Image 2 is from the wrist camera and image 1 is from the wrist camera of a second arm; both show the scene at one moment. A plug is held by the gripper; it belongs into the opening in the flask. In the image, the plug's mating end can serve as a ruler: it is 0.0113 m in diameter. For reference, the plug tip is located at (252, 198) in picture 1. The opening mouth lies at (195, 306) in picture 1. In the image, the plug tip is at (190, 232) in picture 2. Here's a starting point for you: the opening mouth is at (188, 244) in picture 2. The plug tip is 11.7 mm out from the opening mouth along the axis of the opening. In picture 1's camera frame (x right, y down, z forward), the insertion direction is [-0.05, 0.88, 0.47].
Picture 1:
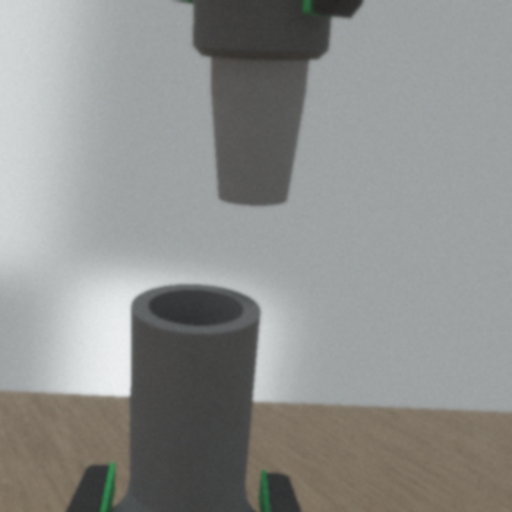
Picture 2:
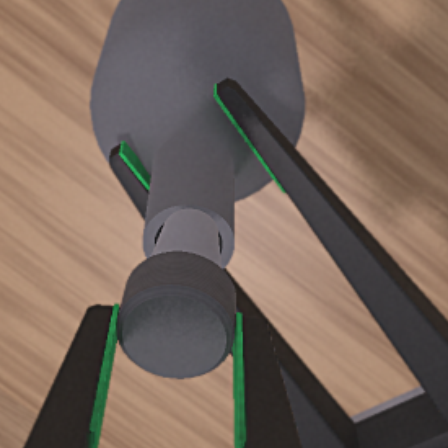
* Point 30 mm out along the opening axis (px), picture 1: (208, 43)
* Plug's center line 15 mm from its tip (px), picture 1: (259, 69)
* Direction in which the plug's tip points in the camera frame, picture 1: [-0.03, 0.90, 0.43]
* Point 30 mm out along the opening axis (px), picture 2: (180, 360)
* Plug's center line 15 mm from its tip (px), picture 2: (181, 288)
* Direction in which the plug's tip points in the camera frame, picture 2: [0.08, -0.53, 0.84]
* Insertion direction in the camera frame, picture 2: [0.03, -0.55, 0.83]
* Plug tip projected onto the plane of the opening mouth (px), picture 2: (193, 193)
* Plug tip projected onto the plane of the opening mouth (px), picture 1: (245, 286)
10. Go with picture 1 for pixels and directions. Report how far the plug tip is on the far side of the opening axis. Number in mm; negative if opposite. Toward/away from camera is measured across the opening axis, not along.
8.2
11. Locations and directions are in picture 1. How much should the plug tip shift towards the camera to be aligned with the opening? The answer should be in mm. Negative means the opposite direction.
8.2
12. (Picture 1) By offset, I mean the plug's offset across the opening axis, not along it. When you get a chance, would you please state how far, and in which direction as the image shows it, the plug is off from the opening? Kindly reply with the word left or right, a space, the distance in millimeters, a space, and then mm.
right 6.2 mm
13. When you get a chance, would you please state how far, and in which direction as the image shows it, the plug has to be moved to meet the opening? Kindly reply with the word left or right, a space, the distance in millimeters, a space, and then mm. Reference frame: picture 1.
left 6.2 mm
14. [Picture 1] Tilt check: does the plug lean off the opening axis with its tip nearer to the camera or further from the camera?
Nearer
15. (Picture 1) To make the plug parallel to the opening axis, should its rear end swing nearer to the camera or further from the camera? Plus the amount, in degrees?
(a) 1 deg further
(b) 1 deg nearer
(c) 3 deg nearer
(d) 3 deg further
c
